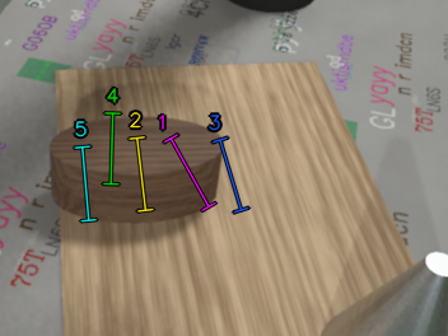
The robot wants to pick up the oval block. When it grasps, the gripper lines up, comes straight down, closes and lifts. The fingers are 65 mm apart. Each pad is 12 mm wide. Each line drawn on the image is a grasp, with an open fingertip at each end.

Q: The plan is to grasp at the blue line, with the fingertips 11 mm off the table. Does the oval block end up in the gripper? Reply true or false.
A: false
